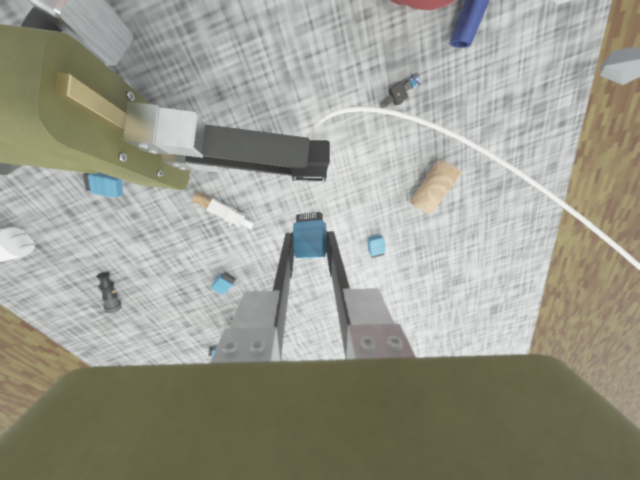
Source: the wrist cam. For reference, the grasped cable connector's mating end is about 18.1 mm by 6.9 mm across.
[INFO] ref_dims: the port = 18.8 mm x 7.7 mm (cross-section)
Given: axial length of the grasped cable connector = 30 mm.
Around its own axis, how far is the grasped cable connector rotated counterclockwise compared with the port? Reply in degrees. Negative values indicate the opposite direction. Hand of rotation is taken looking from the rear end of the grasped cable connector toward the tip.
21

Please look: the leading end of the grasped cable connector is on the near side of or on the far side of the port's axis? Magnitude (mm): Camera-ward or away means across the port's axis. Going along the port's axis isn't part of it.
Hard to tell from this view: somewhere between 2 mm to the far side and 13 mm to the far side. A closer look or another angle would help.

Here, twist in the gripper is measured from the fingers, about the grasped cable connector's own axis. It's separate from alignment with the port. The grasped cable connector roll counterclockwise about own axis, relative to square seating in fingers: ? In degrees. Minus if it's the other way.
21

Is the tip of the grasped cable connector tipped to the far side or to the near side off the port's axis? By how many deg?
far side, 8°

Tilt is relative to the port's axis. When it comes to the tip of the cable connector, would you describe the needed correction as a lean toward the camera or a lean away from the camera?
Toward

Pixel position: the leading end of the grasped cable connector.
[309, 213]

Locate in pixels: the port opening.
[309, 179]

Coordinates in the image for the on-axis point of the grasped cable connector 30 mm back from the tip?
[310, 257]

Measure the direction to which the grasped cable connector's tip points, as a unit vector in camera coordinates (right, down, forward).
[-0.03, -0.99, 0.14]

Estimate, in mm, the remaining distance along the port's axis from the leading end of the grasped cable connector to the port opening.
23 mm

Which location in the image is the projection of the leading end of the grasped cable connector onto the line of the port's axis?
[308, 213]

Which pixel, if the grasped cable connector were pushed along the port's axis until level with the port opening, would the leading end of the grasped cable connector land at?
[309, 181]
